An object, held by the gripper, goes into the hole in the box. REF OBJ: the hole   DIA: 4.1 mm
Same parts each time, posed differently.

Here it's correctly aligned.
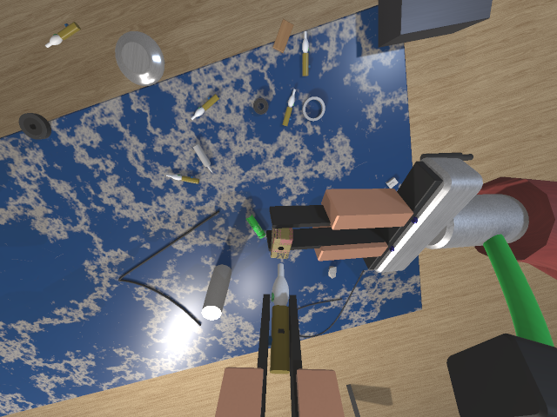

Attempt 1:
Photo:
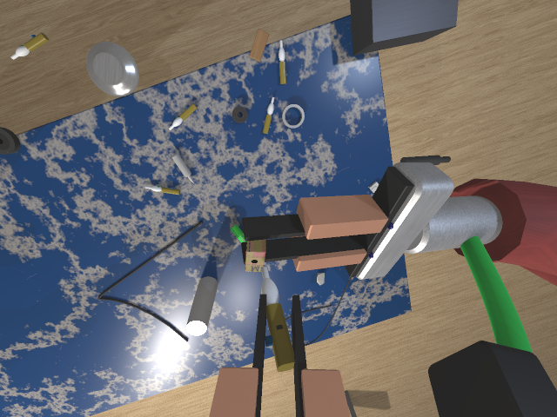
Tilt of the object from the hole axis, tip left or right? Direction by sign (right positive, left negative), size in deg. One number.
-11
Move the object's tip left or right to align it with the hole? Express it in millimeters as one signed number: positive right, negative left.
-6
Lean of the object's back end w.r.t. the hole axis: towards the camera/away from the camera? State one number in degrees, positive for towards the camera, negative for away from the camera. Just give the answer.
6
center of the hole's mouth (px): (254, 261)
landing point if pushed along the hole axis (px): (264, 263)
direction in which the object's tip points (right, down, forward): [-0.23, -0.58, 0.78]
